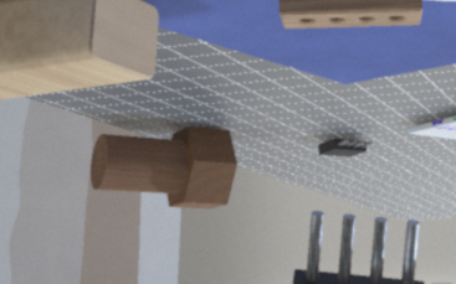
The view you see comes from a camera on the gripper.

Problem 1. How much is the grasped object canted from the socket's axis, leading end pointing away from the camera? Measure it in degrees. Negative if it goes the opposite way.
-29

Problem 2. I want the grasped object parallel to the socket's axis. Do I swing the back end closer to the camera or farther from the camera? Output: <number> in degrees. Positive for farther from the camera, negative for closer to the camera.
-29

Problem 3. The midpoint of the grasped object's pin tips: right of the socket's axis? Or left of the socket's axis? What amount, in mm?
1.3 mm right

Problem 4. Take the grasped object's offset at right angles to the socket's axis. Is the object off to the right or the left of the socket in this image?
The right

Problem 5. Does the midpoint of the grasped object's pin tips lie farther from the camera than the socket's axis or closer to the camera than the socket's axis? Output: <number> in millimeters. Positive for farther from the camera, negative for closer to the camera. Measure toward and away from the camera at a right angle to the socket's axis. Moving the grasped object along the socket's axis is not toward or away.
3.2

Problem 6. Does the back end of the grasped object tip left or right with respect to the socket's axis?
Left

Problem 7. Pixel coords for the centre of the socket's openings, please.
[351, 20]

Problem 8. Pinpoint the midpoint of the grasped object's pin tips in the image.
[365, 217]

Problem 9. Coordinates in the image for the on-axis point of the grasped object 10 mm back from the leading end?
[360, 278]

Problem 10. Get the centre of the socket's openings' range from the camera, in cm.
15.5 cm

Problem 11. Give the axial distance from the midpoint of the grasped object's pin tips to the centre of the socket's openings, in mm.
31.8

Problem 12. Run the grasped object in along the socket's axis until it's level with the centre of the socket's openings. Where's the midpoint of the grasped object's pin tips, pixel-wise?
[359, 25]

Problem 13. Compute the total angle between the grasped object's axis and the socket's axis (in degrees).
29
